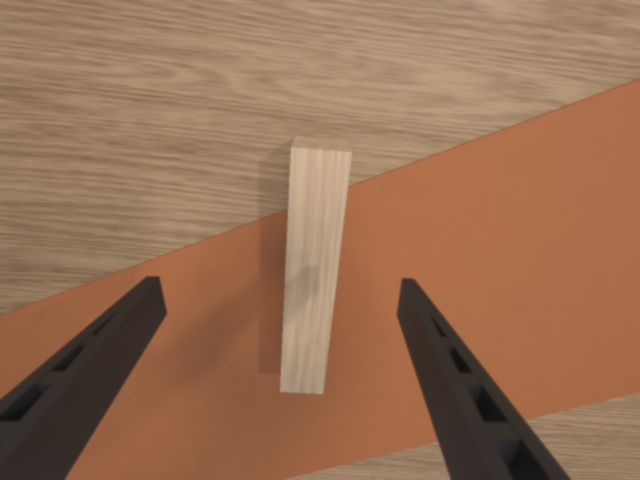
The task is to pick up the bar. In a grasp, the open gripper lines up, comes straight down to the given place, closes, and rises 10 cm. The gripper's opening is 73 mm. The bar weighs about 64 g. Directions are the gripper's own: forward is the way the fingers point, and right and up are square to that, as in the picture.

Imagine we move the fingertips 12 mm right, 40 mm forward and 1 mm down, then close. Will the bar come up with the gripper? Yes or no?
No
